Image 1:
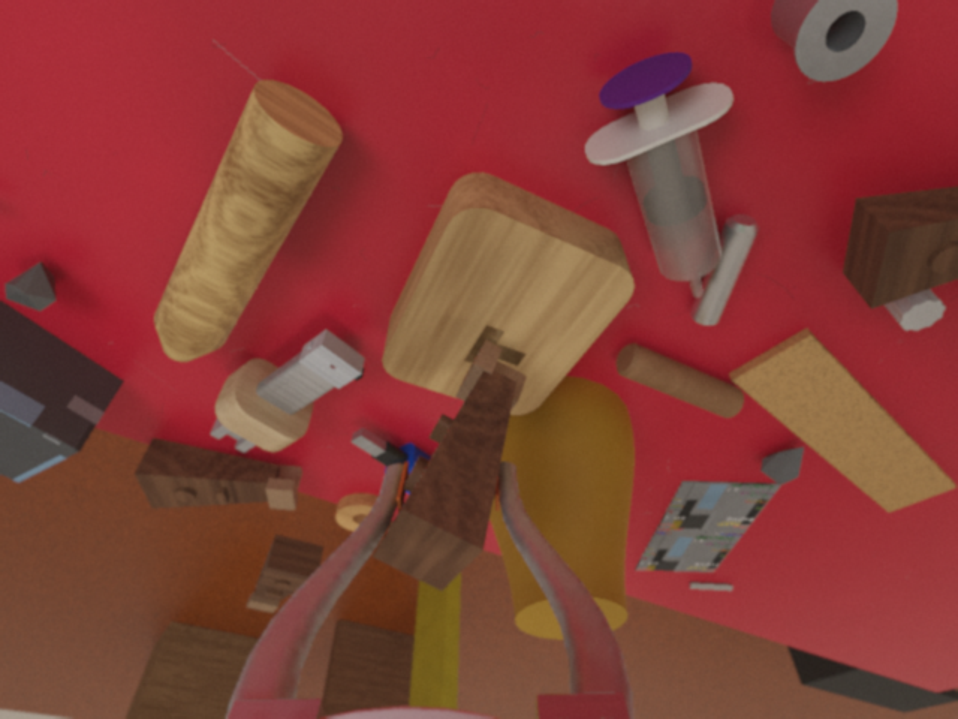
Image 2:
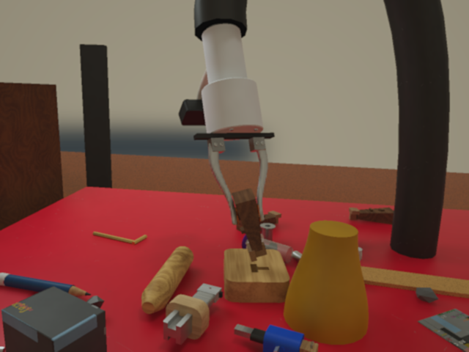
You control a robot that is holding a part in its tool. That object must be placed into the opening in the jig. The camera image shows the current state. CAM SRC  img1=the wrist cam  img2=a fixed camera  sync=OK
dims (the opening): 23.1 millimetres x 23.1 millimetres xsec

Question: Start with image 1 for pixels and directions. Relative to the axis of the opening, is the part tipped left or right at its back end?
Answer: left
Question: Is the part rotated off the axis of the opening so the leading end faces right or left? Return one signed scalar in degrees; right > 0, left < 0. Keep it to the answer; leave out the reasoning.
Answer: 17
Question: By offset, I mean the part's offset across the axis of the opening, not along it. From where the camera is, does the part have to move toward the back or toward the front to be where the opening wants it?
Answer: back
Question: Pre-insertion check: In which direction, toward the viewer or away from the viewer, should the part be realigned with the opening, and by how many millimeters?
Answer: Away from the viewer, 5 mm
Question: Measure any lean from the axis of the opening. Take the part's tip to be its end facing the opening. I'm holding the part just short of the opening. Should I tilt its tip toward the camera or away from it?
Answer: Toward the camera.
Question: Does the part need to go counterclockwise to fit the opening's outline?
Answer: No
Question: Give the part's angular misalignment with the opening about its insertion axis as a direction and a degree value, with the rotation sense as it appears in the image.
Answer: anticlockwise 4 deg
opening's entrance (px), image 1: (498, 351)
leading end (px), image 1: (500, 368)
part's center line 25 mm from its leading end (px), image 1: (482, 412)
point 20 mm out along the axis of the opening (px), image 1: (499, 385)
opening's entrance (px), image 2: (259, 268)
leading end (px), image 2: (258, 255)
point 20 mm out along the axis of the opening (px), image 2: (260, 253)
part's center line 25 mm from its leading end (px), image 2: (254, 238)
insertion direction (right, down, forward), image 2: [-0.04, 0.97, 0.22]
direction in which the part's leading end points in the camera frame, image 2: [0.24, 0.92, 0.32]
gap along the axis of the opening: 15 mm
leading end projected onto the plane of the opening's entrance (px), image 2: (257, 266)
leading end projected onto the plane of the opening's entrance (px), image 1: (499, 343)
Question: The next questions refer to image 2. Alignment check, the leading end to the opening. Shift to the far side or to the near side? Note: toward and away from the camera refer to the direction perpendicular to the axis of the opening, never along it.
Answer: near side
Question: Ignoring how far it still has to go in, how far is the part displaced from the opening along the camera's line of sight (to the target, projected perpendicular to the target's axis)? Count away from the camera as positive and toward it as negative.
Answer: +4 mm
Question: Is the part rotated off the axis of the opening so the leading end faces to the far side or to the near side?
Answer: far side
